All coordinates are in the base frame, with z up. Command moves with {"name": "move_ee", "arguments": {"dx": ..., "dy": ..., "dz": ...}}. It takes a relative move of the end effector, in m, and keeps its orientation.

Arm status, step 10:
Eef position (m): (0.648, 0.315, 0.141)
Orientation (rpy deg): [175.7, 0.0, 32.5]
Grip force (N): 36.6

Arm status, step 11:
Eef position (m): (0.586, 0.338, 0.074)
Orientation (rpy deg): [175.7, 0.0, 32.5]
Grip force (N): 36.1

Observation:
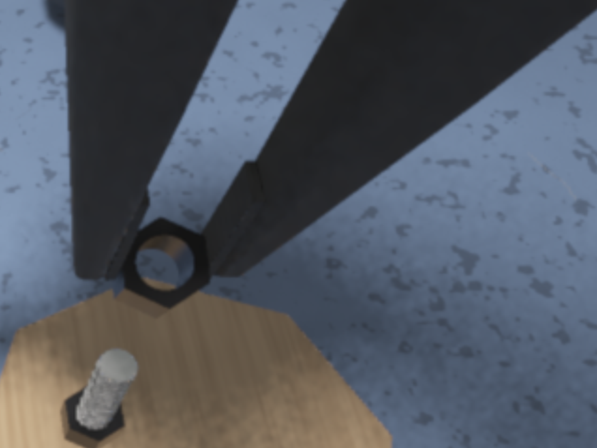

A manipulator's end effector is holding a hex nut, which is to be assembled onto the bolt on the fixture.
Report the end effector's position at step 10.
(0.648, 0.315, 0.141)

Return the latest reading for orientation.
[175.7, 0.0, 32.5]

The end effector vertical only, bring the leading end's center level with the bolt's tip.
{"name": "move_ee", "arguments": {"dx": 0.000, "dy": 0.000, "dz": -0.031}}
